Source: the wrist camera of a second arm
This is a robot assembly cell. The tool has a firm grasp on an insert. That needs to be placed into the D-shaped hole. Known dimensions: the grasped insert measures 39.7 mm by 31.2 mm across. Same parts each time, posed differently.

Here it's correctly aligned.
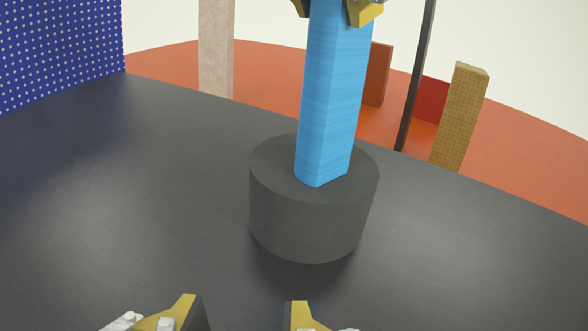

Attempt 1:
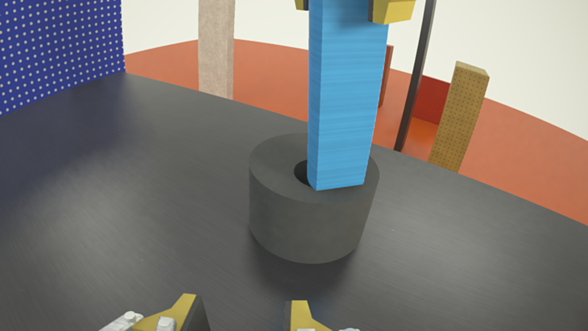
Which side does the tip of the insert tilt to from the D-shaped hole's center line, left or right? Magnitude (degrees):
right, 3.7°
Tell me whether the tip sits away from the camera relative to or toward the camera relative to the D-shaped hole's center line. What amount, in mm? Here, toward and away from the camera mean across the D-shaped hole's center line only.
toward, 8.3 mm
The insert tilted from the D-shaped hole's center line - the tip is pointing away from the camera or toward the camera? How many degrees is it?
away, 11.8°
